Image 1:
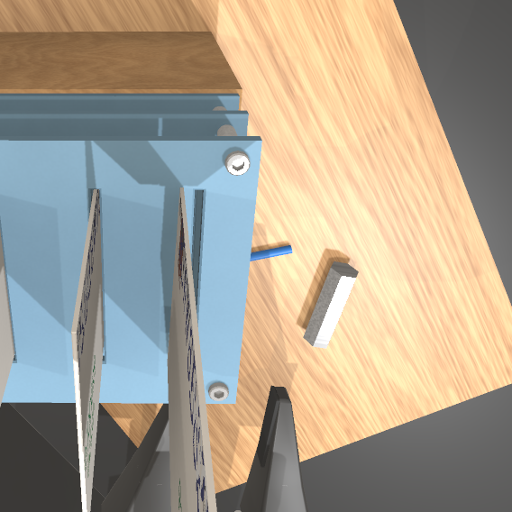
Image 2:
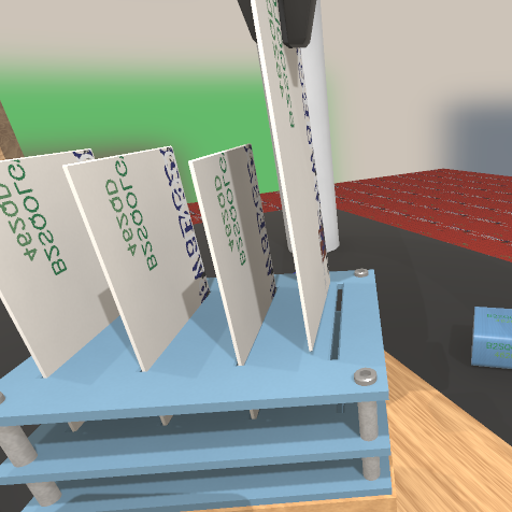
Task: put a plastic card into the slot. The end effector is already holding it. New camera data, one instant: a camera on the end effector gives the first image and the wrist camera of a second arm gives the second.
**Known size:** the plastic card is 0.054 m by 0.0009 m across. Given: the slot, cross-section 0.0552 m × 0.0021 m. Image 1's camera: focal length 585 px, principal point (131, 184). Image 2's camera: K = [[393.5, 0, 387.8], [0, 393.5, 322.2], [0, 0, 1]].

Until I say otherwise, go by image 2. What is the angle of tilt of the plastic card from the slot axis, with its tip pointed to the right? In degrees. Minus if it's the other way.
1
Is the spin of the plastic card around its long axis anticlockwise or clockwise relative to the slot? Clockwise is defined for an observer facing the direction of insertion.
clockwise
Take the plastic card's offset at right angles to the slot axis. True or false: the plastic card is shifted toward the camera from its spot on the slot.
False
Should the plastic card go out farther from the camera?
No
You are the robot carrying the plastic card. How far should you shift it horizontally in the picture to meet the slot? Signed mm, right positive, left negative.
+5.1 mm
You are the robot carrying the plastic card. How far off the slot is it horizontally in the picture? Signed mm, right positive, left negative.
-5.1 mm
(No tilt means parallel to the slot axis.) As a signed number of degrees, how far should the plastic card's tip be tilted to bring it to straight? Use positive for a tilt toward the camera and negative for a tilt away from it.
-2°
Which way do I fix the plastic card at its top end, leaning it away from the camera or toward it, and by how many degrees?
Toward the camera, 2°
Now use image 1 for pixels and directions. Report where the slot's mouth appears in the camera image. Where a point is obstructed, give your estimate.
(194, 283)
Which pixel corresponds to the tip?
(174, 280)
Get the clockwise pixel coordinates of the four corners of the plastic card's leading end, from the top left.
(179, 192), (183, 192), (170, 356), (167, 356)
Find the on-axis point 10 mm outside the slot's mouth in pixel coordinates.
(197, 307)
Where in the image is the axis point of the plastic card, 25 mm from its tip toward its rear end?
(178, 343)
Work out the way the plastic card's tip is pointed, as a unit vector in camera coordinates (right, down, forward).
[0.04, -0.42, 0.91]
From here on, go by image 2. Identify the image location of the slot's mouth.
(337, 313)
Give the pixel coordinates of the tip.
(321, 310)
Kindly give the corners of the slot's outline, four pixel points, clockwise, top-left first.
(337, 283), (342, 282), (337, 358), (329, 358)
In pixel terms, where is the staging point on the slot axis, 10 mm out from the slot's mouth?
(334, 286)
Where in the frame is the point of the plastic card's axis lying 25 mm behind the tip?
(311, 237)
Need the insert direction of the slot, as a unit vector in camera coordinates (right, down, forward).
[0.03, 0.88, 0.47]
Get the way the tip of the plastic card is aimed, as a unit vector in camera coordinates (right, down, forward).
[0.05, 0.89, 0.45]
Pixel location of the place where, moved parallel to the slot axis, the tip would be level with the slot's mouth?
(322, 312)
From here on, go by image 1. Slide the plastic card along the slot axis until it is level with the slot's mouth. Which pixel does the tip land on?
(174, 278)
